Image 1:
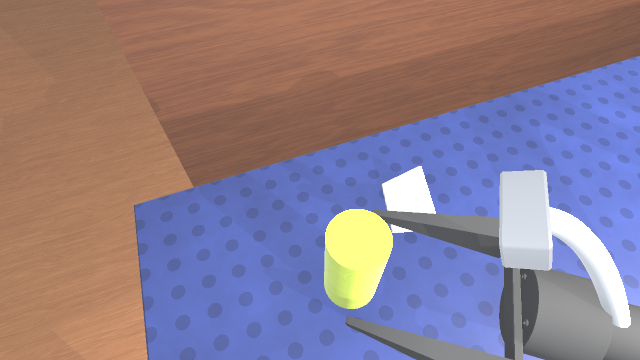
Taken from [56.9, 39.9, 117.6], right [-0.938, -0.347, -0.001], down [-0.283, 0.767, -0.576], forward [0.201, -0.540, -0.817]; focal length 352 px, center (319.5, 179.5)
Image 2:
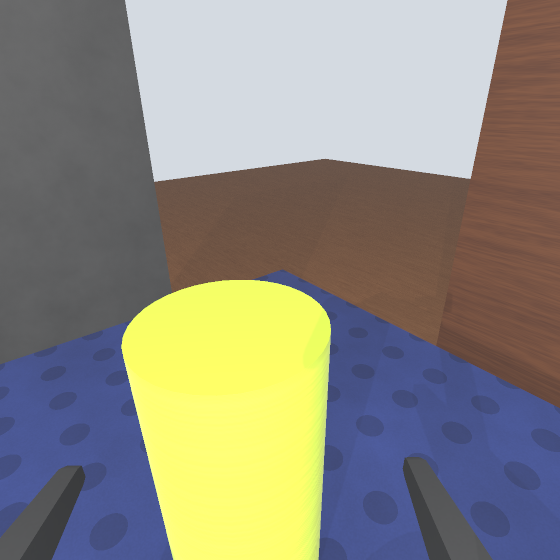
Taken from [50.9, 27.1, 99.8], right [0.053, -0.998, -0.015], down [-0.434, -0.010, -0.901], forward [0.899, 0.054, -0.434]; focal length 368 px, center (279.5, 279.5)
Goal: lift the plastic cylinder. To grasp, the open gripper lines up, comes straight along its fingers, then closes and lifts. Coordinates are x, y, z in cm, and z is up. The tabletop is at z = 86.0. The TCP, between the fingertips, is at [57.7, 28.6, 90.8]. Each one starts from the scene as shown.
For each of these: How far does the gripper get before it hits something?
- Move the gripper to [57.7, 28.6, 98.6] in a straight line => All the way
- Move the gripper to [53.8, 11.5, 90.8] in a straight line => About 2.4 cm
